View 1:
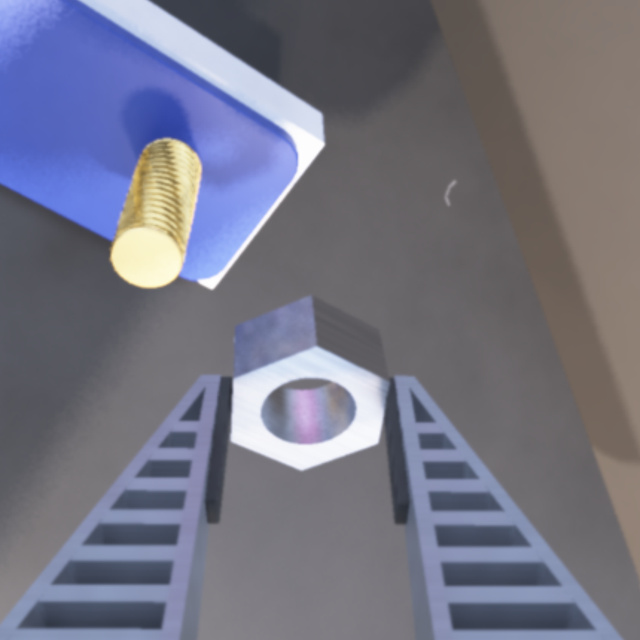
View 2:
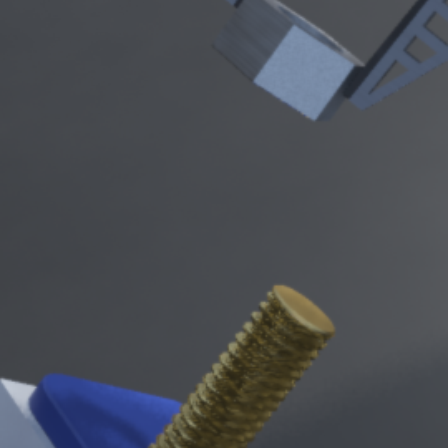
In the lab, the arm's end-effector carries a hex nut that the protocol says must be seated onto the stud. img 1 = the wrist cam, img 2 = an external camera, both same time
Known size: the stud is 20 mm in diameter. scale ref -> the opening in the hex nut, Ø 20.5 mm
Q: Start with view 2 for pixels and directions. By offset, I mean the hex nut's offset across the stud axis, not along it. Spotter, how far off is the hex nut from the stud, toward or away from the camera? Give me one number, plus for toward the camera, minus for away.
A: -4.0 mm
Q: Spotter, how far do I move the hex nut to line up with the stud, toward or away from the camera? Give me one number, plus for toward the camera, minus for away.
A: +4.0 mm
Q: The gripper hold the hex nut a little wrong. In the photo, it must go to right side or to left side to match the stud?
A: Right side
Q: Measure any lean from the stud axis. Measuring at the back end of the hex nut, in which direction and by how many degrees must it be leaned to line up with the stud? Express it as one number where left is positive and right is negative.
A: -2.2°
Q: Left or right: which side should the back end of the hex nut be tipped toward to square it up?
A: Right
